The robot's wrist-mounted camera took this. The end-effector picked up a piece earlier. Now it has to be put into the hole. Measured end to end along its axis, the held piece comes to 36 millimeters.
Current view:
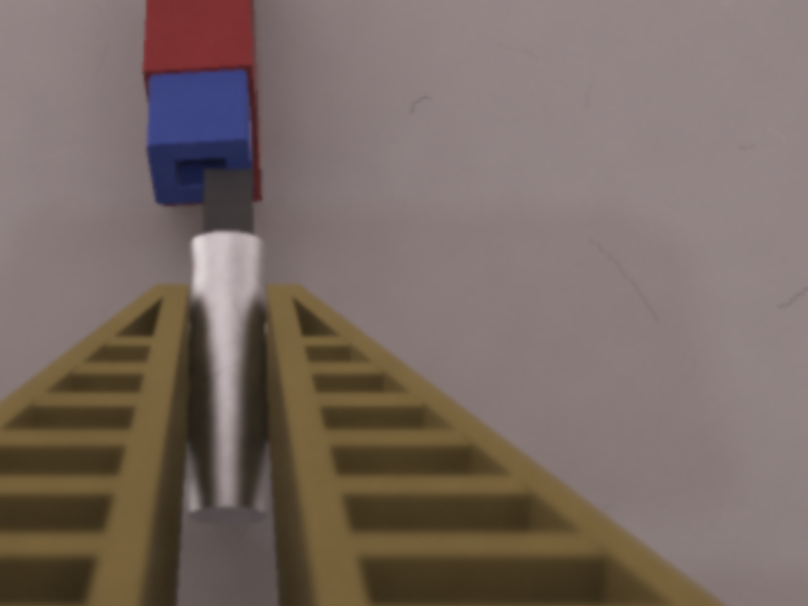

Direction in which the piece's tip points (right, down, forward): [0.00, -0.83, 0.56]
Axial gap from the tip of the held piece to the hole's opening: 1.1 mm
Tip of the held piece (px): (227, 178)

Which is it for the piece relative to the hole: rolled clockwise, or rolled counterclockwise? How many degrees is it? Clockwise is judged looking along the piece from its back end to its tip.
Clockwise, 7°

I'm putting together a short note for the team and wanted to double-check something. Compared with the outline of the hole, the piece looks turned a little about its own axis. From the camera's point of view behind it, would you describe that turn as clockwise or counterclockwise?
Clockwise
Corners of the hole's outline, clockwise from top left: (174, 161), (224, 158), (227, 184), (177, 187)

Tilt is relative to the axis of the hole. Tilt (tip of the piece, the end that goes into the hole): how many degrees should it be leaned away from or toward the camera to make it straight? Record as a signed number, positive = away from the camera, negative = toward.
10°

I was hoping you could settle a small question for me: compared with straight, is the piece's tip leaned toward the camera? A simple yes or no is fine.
Yes
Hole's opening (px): (201, 173)
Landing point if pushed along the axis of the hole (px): (227, 170)
